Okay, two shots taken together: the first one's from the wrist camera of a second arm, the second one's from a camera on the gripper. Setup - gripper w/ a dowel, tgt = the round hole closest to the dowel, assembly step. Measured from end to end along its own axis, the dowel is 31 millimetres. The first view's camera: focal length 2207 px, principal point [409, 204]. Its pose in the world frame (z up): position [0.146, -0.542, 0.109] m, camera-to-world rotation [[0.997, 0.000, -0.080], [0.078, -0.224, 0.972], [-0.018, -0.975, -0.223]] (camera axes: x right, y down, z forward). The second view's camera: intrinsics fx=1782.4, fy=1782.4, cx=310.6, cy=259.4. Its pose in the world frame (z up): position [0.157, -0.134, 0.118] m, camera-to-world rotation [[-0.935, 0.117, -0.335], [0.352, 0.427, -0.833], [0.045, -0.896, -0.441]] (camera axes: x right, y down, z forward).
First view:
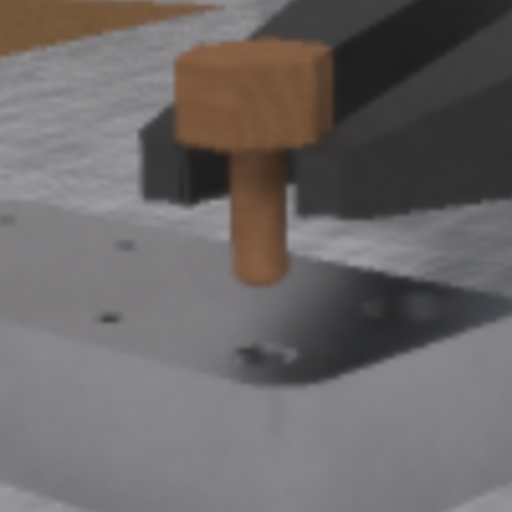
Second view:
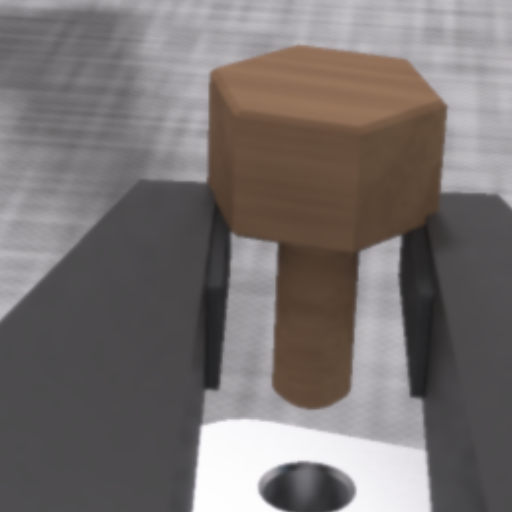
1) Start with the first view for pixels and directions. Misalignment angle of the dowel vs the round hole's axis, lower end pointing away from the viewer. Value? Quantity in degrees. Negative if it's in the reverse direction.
0
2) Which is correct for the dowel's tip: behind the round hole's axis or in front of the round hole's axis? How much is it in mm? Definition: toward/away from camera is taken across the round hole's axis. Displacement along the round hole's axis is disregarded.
0.0 mm
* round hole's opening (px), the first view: [263, 355]
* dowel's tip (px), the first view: [261, 281]
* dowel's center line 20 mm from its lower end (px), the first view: [255, 131]
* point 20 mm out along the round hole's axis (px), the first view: [258, 208]
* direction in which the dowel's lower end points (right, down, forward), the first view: [0.02, 0.97, 0.22]
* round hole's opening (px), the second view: [306, 488]
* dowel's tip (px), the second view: [310, 395]
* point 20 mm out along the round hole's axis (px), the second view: [316, 300]
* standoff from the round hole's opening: 10.2 mm
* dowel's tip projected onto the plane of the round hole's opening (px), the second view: [306, 488]
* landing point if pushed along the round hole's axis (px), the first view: [263, 355]
